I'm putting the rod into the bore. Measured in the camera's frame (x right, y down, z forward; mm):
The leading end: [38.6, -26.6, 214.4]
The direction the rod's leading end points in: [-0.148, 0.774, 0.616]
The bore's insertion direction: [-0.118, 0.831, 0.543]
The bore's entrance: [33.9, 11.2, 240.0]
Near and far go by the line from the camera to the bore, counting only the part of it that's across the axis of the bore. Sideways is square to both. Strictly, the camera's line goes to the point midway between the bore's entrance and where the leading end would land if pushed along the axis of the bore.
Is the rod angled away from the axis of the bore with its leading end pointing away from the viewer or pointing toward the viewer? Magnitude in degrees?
5 degrees away
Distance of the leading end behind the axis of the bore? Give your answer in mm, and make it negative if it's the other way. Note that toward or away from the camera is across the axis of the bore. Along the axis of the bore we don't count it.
-0.9
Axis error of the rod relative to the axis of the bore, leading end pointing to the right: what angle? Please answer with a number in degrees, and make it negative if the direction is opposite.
-3
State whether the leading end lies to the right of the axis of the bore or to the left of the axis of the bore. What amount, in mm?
0.5 mm left
